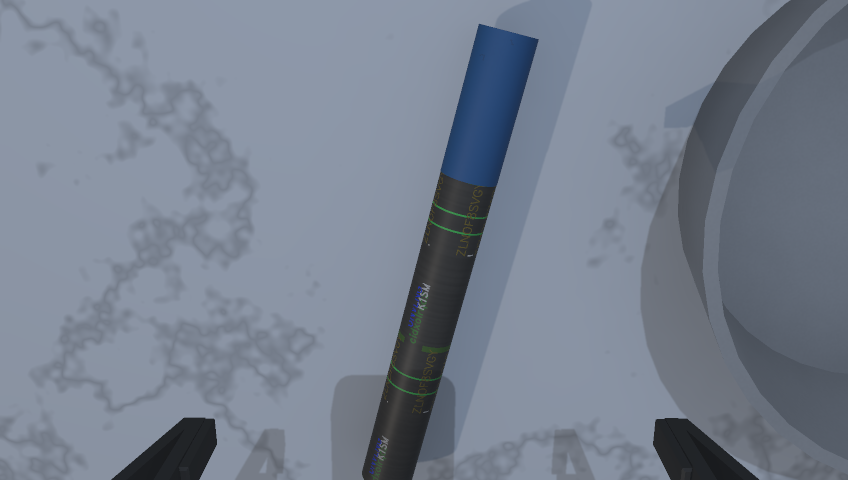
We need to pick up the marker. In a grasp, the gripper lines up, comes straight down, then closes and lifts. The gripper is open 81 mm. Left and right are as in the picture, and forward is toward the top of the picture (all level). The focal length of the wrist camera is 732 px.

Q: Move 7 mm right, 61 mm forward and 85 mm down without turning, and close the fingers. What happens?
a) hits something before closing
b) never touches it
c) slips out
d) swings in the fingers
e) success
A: e

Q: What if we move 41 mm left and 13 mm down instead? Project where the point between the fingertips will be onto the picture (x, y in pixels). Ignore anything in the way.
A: (231, 395)

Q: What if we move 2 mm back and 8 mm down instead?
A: (432, 416)
